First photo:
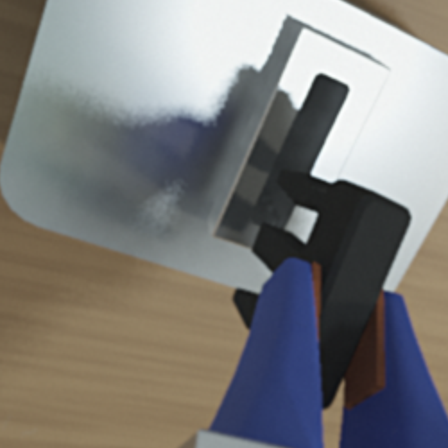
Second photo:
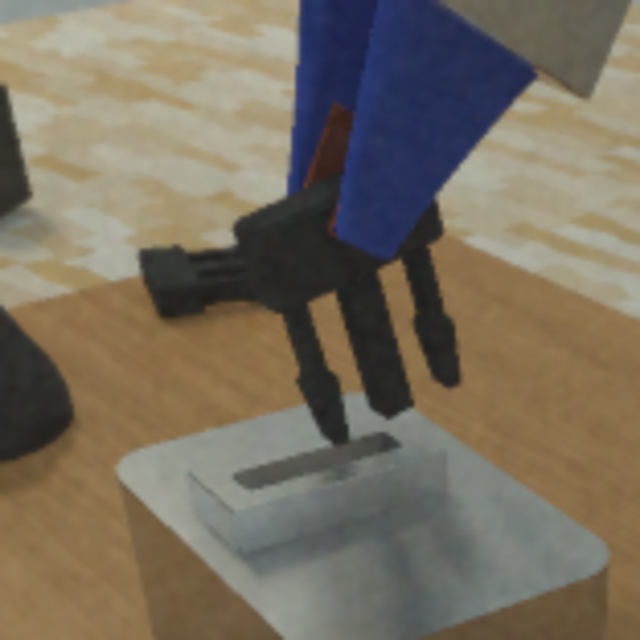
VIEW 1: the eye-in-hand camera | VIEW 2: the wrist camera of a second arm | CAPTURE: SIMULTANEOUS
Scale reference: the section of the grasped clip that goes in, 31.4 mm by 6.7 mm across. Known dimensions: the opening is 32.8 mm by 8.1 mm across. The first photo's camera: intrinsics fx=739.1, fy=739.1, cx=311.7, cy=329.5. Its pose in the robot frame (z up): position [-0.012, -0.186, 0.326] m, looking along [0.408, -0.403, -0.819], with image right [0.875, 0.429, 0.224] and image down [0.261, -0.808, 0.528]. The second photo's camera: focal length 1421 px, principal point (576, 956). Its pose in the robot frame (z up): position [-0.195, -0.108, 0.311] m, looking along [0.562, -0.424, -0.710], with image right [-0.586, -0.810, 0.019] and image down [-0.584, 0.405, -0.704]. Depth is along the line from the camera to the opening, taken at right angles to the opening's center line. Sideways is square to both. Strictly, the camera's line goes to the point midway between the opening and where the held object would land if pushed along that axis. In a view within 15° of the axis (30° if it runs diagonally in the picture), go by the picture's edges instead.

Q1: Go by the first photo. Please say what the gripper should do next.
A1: Swing the grasped clip's tail end 10 degrees left and 6 degrees away from the camera, pivoting on its leading end. Move the grasped clip 12.6 mm right and 10.8 mm towards the camera. Then guide it straight in.
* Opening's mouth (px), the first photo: (298, 156)
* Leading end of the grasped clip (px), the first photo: (270, 240)
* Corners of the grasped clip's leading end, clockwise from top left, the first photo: (281, 168), (311, 179), (260, 309), (230, 300)
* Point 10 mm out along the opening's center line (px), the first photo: (310, 174)
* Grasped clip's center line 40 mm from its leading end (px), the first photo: (347, 309)
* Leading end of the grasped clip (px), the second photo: (392, 409)
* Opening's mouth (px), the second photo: (318, 460)
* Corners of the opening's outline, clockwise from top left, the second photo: (227, 474), (383, 430), (405, 446), (248, 492)
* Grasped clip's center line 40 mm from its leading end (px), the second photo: (329, 188)
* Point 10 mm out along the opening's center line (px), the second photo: (312, 407)
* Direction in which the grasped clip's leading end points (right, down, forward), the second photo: [0.17, 0.63, 0.76]
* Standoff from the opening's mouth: 5.6 mm
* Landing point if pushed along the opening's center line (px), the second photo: (394, 437)
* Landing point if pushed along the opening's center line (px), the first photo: (265, 229)
